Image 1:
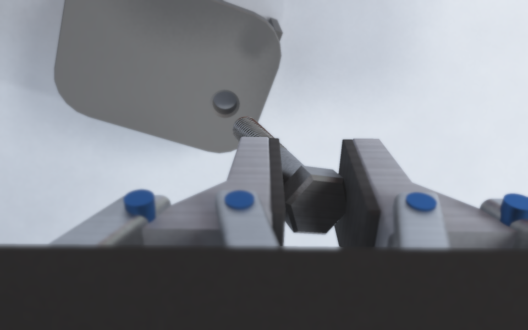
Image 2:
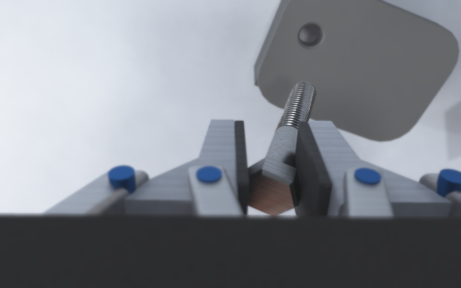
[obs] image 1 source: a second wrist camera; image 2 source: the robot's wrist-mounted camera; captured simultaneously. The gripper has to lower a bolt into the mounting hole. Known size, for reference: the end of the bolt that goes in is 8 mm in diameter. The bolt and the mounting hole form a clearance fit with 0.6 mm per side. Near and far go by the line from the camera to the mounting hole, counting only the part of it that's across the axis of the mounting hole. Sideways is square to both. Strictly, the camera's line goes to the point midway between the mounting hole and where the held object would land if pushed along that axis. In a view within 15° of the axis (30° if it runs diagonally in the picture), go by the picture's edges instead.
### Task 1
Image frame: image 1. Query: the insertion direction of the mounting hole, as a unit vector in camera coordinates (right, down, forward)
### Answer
[-0.06, -0.47, 0.88]
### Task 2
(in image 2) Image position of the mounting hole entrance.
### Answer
(311, 36)
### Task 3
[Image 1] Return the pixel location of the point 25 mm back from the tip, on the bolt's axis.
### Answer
(274, 159)
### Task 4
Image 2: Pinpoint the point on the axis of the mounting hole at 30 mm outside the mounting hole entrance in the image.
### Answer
(323, 60)
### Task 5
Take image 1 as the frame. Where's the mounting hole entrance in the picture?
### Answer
(224, 104)
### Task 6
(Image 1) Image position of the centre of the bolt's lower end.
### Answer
(245, 128)
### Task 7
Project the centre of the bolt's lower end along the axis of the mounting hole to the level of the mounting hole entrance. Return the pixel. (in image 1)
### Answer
(242, 85)
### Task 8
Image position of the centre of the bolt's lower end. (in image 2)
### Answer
(304, 92)
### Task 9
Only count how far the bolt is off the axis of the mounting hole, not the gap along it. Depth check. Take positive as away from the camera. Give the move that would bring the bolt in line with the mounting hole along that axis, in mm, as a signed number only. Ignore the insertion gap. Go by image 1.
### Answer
+7.4
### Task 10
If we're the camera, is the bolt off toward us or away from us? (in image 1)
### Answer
toward us
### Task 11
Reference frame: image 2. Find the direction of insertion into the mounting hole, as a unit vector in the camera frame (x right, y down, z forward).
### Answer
[0.04, -0.51, 0.86]
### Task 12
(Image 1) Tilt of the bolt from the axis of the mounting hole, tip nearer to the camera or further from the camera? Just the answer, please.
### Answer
Further
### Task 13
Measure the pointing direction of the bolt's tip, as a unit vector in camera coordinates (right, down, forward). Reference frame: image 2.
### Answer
[0.30, -0.56, 0.77]
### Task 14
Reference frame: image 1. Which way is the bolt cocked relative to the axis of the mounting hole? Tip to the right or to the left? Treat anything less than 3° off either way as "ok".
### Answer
Left
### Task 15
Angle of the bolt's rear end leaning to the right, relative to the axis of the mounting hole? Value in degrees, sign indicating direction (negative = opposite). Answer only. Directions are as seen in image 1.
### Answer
15.1
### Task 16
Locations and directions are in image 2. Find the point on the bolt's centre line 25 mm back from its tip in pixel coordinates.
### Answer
(289, 133)
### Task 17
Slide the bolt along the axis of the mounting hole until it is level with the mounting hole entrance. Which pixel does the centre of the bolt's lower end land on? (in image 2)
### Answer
(292, 53)
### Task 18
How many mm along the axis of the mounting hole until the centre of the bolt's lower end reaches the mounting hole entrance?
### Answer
39.6 mm
